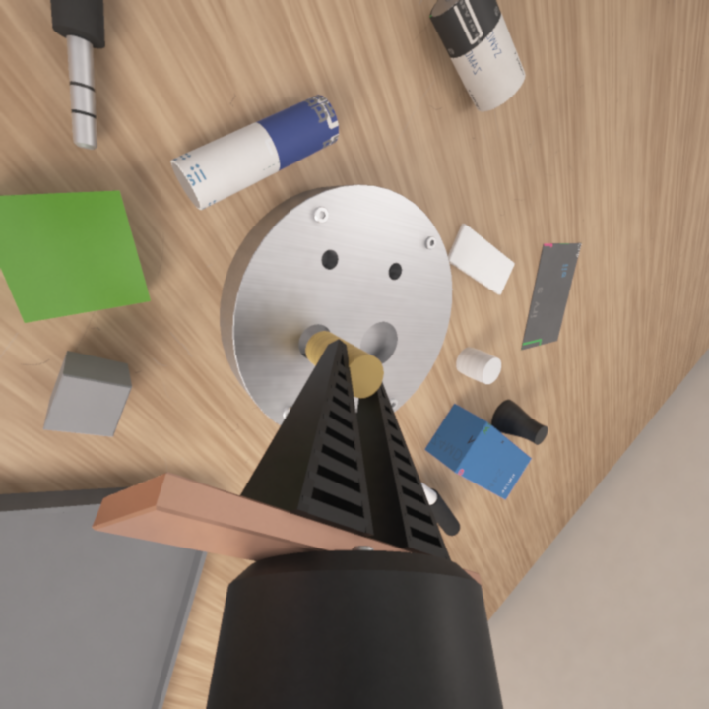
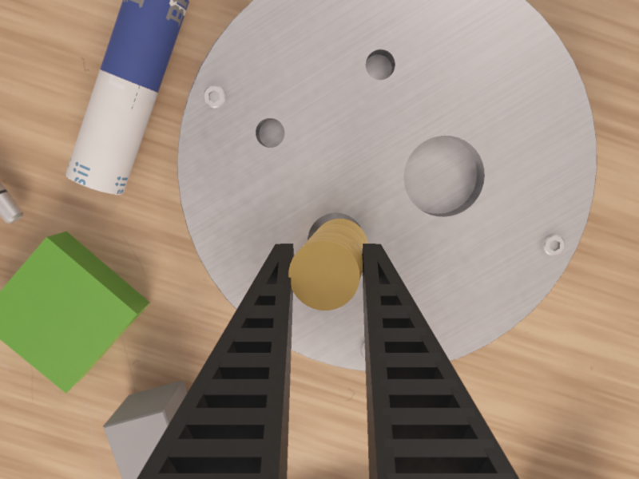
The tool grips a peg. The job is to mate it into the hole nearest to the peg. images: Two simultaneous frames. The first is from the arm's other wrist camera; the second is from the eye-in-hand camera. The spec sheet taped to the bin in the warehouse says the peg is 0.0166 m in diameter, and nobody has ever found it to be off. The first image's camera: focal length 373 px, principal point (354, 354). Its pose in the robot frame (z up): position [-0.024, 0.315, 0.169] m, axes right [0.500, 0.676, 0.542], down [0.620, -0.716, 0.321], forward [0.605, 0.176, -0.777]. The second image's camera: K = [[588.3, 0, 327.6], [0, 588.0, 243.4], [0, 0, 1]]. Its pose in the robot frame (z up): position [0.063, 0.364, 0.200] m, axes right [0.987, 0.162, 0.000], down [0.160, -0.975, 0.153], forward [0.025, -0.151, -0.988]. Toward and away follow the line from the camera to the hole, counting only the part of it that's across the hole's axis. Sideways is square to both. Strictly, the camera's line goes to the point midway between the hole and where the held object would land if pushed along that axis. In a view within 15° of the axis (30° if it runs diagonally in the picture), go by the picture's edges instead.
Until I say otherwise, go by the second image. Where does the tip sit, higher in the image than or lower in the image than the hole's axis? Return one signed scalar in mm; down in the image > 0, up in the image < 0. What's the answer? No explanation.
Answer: 1
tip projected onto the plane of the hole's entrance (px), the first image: (316, 344)
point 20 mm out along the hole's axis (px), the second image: (336, 251)
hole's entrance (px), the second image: (335, 241)

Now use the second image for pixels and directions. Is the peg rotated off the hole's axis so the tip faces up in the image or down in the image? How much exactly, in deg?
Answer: 1.0° up
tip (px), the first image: (322, 348)
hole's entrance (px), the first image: (315, 342)
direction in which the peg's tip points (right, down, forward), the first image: [-0.46, -0.28, 0.85]
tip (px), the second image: (340, 246)
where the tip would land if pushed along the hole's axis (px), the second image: (339, 243)
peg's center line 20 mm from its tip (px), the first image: (341, 361)
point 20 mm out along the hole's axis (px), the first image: (337, 356)

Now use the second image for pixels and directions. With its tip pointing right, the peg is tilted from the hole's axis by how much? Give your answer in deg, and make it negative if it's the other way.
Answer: 6.6

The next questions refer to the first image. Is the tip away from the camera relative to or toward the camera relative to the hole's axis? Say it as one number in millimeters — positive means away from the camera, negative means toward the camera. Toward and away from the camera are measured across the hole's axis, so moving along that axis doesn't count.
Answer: 1

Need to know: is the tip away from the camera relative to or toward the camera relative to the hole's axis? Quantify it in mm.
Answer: 1 mm away
